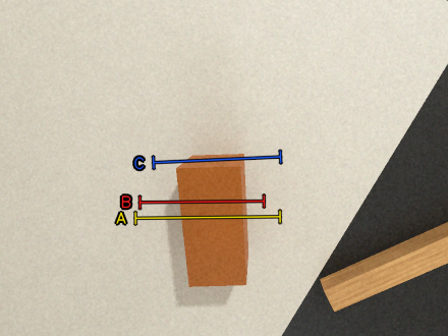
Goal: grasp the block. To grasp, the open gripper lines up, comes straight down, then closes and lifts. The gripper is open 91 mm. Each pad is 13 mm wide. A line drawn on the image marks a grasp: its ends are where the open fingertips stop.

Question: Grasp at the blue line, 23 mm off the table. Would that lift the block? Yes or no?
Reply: Yes
